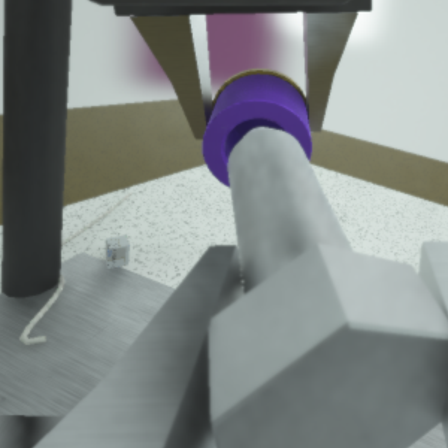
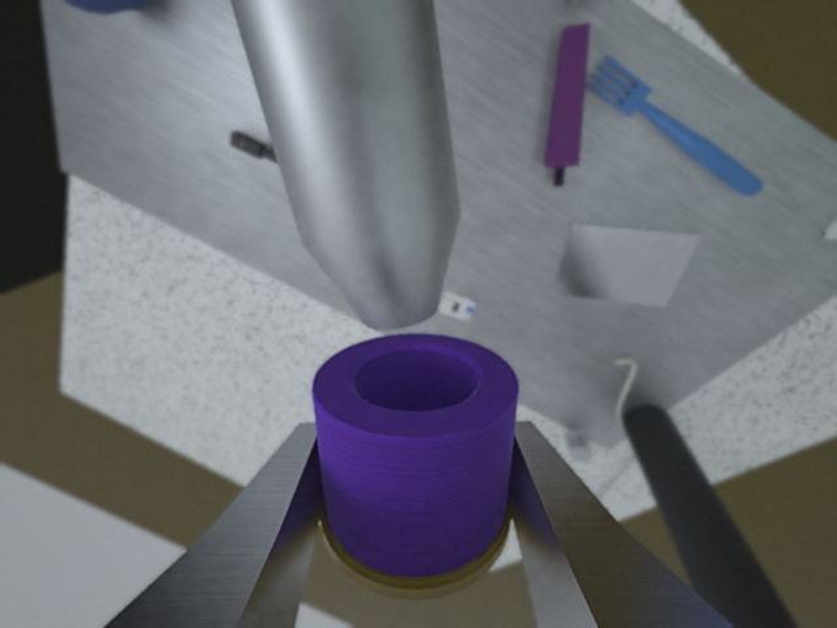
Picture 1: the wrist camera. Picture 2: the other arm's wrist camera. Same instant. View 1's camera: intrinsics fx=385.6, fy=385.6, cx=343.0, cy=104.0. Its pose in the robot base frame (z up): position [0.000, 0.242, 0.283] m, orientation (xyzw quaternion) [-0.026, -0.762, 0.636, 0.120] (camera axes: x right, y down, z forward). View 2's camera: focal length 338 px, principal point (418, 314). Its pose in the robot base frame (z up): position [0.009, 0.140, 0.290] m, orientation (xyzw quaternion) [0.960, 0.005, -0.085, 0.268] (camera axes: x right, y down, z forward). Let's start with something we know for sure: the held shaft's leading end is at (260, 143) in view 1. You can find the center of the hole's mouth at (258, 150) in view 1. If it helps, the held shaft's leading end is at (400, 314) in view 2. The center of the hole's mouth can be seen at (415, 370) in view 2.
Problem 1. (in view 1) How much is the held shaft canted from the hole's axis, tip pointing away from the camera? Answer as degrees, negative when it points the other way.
2

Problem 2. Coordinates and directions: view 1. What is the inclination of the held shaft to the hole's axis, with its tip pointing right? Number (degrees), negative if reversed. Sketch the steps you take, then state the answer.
Tip at (260, 143)
50 mm back along its center line: (291, 241)
If it were straight, that would be at (252, 248)
The difference has a component of 38.5 px right
At about 4.46 px/mm, that's 38.5 / 4.46 = 8.6 mm
Its tail end leans asin(8.6 / 50) = 10° that way, so its tip points left
Answer: -10

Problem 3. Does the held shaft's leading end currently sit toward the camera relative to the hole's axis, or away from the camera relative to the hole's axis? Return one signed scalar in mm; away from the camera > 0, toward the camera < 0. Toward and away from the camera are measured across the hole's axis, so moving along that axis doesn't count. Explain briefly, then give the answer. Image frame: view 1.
View 1: tip at (260, 143), hole at (258, 150)
View 2: tip at (400, 314), hole at (415, 370)
Let g be the gap along the axis, d the offset away from view 1's camera, and s the offset to the right in view 1
s ≈ 0.6 mm
In view 1 it looks -2.4 mm out along the axis: 0.49 g + 0.87 d = -2.4
In view 2 it looks 8.9 mm out along the axis: 0.87 g + 0.48 d + 0.07 s = 8.9
Solving: g = 17.0 mm, d = -12.3 mm
Answer: -12.3
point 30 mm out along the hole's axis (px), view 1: (254, 195)
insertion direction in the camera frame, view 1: [-0.16, -0.38, 0.91]
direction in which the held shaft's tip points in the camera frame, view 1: [-0.33, -0.37, 0.87]
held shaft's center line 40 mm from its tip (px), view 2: (337, 11)
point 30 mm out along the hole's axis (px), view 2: (414, 224)
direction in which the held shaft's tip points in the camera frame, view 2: [0.18, 0.93, 0.33]
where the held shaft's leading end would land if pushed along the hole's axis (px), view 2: (402, 404)
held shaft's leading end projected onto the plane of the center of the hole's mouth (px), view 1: (262, 122)
